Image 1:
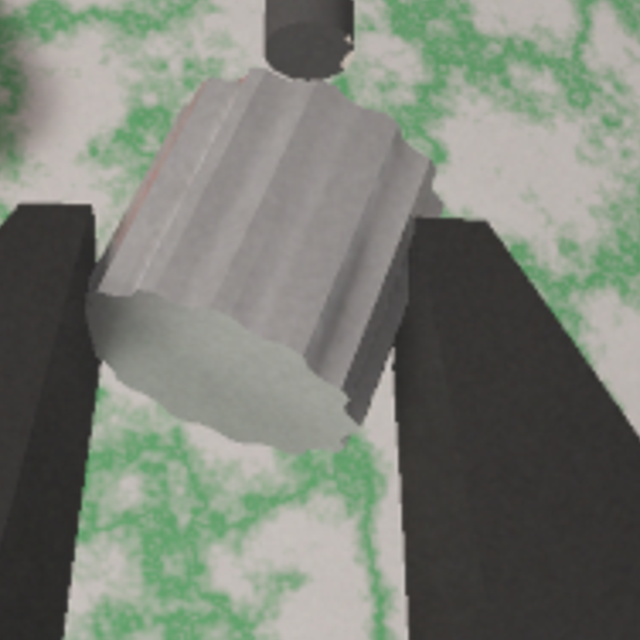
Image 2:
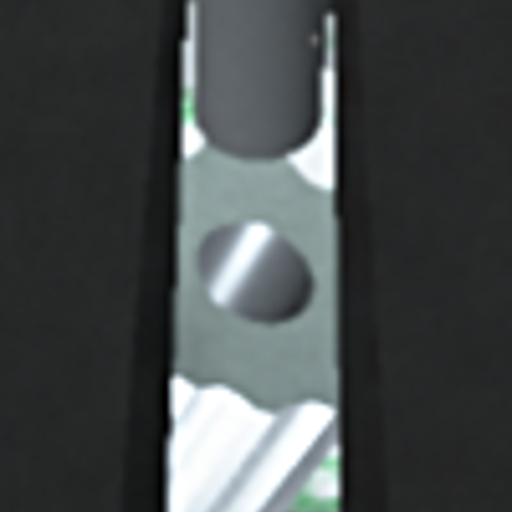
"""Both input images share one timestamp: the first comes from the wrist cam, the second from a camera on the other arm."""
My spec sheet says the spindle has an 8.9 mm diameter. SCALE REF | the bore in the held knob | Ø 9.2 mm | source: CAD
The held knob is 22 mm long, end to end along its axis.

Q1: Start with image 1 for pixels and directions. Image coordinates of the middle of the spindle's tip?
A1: (309, 52)

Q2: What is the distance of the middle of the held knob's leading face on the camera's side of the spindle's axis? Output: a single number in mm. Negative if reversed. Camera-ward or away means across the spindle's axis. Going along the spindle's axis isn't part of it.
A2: 1.8

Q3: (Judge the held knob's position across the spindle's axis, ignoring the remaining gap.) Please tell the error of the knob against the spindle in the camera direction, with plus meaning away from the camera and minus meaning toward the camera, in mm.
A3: -1.8 mm

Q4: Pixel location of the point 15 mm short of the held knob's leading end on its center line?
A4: (245, 306)

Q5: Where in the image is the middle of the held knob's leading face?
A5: (309, 166)

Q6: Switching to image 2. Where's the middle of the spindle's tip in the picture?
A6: (258, 114)

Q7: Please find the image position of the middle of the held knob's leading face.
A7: (256, 272)

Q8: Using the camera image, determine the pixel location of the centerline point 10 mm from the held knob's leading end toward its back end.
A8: (211, 345)

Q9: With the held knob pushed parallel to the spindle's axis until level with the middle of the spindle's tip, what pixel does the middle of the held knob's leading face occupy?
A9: (257, 133)

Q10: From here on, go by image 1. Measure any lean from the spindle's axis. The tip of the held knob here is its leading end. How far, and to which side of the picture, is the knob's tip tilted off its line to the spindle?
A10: 20° to the right

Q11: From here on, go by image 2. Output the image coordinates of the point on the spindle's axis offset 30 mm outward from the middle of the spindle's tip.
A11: (255, 370)

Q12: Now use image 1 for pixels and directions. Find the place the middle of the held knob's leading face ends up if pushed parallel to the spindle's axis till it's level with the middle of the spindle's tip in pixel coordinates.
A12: (309, 39)
